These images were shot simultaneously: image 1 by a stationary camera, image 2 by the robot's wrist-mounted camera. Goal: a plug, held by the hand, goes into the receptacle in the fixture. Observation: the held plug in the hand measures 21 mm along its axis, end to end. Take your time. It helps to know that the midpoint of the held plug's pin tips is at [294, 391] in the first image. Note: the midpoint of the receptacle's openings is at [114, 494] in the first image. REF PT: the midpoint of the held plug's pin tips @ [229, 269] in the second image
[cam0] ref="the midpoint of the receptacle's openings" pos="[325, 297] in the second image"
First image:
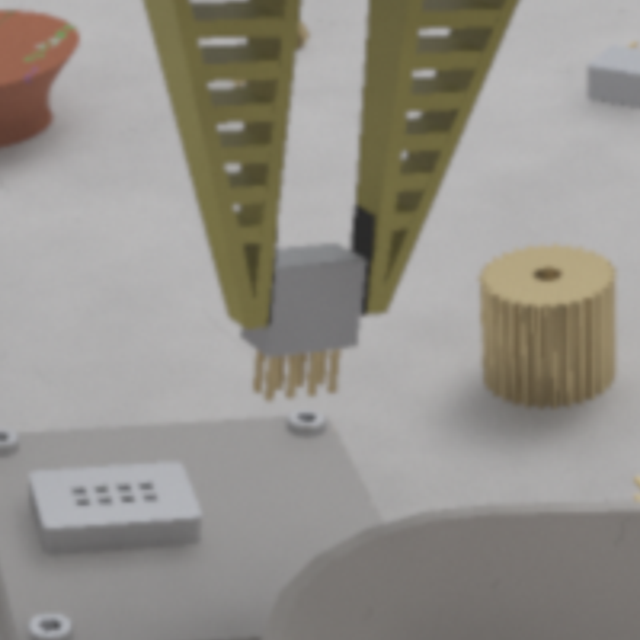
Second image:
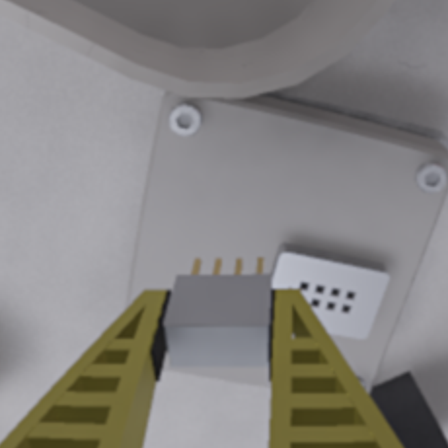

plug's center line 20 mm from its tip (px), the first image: [306, 260]
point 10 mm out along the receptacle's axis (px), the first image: [115, 436]
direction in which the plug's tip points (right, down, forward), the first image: [-0.09, 0.87, 0.48]
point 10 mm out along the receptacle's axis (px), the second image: [331, 322]
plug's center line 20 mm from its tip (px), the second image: [218, 344]
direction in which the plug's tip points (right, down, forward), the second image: [-0.02, -0.59, 0.81]
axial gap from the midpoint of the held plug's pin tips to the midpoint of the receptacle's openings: 24 mm
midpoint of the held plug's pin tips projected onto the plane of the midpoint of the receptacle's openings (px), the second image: [231, 213]
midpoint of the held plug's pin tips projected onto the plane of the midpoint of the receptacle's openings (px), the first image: [286, 531]
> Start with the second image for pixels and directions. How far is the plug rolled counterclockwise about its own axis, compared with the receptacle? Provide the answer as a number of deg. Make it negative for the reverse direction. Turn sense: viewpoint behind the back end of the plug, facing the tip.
15
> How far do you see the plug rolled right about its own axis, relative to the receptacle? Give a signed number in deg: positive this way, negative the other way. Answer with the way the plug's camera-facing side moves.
-15
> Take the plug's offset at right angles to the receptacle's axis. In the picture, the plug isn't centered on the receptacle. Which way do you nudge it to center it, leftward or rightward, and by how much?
Rightward, 17 mm
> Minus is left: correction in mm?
17 mm
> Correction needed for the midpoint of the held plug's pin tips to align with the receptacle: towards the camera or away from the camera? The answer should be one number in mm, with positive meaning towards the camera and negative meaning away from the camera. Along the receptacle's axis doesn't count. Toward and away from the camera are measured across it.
-22
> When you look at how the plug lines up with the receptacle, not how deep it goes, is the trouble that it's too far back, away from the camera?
No
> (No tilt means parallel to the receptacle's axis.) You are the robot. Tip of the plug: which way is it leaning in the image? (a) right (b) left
a
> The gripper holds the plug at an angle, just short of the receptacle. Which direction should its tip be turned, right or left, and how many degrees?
Left, 5 degrees
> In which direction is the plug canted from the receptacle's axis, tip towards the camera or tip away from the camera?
towards
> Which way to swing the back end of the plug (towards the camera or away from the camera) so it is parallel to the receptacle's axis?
towards
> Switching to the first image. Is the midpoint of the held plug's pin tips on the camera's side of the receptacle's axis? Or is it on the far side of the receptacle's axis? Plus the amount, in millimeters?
camera's side, 9 mm
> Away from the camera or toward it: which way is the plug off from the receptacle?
toward
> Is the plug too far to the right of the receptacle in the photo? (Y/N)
Y
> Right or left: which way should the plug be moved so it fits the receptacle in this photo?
left
